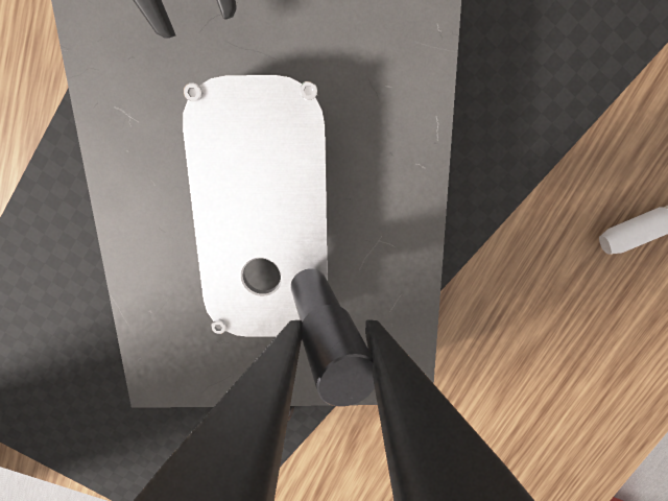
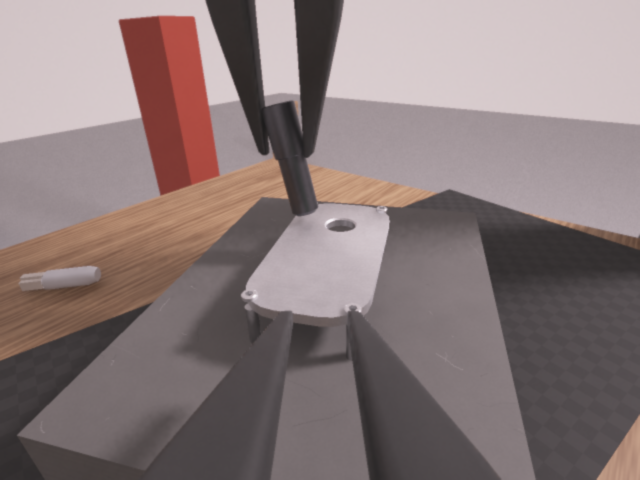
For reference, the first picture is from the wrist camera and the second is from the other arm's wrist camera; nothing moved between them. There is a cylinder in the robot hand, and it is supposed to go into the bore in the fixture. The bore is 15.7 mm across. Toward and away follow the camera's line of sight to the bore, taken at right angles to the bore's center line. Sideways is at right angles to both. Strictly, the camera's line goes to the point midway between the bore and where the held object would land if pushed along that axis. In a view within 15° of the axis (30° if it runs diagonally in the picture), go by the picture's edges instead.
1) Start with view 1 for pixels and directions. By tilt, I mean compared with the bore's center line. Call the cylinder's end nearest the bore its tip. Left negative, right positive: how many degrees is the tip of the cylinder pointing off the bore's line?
-16°
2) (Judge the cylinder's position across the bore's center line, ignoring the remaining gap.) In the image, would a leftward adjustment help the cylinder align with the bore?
Yes
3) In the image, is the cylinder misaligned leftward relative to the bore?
No
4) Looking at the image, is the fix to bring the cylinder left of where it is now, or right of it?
The fix is to bring it left.
